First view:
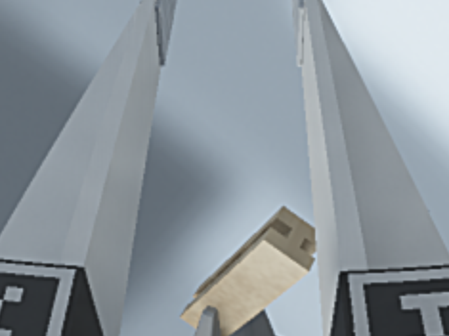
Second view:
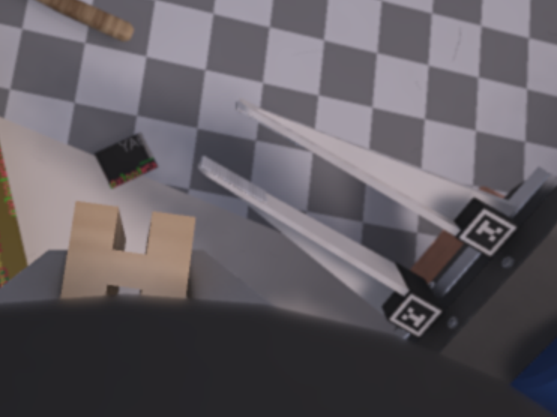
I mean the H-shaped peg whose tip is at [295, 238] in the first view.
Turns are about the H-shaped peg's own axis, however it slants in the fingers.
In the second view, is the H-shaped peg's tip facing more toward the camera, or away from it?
Away

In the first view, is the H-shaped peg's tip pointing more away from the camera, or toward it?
Toward

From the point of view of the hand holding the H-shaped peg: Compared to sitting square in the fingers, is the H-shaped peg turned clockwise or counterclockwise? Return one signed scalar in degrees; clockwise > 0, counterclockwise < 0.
8
